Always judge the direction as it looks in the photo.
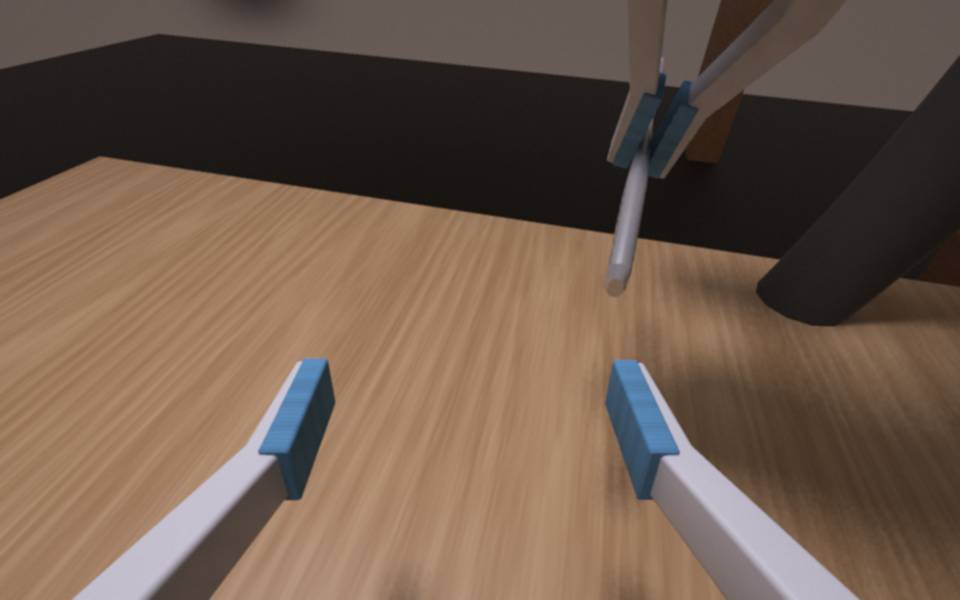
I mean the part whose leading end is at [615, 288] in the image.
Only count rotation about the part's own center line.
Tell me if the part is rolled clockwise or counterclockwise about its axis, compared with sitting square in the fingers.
counterclockwise
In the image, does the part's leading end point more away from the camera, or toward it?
toward
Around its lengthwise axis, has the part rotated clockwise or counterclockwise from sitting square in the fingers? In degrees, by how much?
counterclockwise, 10 deg
